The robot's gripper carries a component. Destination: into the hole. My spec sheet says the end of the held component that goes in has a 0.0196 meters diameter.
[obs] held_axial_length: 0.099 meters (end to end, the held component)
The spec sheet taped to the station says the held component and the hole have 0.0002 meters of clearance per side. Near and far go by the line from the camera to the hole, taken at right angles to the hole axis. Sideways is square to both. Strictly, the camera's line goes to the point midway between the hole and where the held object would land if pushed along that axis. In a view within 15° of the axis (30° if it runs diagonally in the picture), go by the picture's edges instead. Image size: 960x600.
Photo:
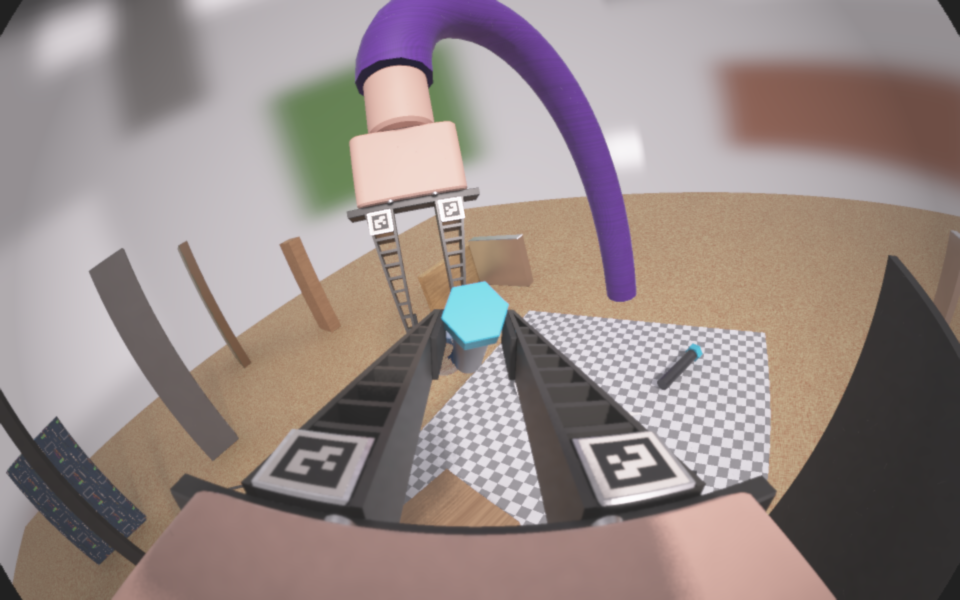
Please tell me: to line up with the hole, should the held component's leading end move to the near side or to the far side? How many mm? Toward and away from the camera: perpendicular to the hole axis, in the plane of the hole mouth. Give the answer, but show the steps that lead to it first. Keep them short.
Tip at [467, 359], hole at [444, 356]
Gap along the axis ≈ 5.4 mm
Pushed straight in, it lands at [466, 357]
Its miss has a component of 10.1 px to the far side
Scale that way ≈ 1.37 px/mm
Offset = 10.1 / 1.37 = 7.4 mm
=> Near side, 7.4 mm

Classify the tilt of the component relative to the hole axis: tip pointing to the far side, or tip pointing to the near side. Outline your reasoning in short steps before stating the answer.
Tip at [467, 359]
50 mm back along its center line: [470, 341]
If it were straight, that would be at [480, 381]
The difference has a component of 38.3 px to the near side
At about 1.74 px/mm, that's 38.3 / 1.74 = 22.0 mm
Its back end leans asin(22.0 / 50) = 26° that way, so its tip points to the far side
=> Far side

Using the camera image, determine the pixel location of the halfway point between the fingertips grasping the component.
[473, 326]

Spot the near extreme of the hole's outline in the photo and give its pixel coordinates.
[438, 344]

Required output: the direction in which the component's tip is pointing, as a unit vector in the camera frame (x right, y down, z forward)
[-0.07, 0.37, 0.93]

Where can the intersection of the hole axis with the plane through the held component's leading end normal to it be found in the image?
[444, 358]
